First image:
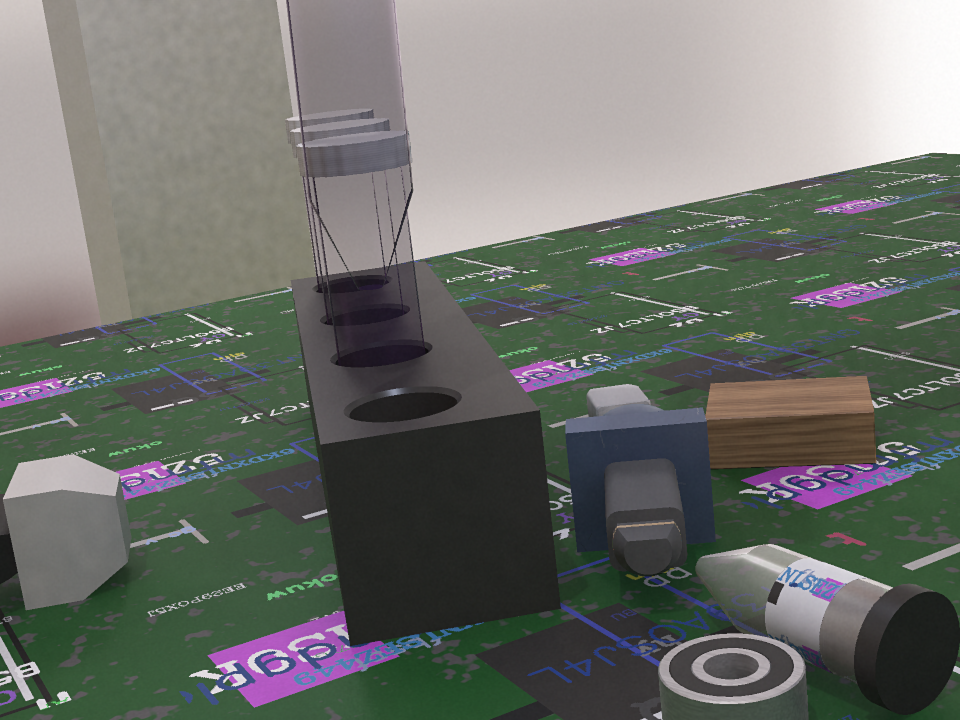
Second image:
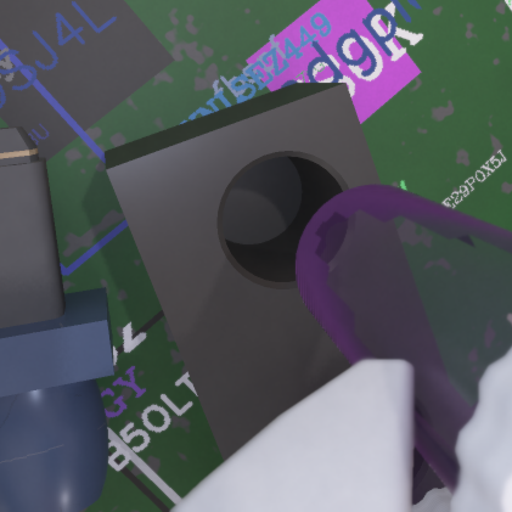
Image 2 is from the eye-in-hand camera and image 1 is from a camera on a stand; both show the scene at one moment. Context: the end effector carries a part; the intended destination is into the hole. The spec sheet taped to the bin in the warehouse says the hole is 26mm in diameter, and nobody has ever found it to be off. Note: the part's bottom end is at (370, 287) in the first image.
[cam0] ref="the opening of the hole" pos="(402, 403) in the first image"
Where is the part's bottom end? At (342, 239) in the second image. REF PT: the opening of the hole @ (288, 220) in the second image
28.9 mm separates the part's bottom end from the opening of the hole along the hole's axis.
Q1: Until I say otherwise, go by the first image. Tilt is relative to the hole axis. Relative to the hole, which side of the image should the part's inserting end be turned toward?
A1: Right

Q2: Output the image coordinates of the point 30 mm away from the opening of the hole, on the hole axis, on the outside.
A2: (386, 281)

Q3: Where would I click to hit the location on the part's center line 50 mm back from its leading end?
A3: (348, 70)

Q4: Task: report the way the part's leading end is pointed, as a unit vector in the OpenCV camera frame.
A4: [0.08, 0.97, 0.25]

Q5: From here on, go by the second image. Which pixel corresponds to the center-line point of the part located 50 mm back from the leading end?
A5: (433, 306)

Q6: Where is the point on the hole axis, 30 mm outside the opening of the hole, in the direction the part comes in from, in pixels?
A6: (322, 245)

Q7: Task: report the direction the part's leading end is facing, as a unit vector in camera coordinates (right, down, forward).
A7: [-0.32, -0.07, 0.95]

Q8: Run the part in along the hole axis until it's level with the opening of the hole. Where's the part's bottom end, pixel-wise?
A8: (306, 216)

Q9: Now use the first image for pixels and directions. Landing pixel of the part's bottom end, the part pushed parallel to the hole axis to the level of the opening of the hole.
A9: (386, 405)

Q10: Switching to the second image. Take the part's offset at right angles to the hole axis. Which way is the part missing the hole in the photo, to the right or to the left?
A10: It's missing it to the right.

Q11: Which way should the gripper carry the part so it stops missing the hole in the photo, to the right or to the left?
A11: It should carry it to the left.
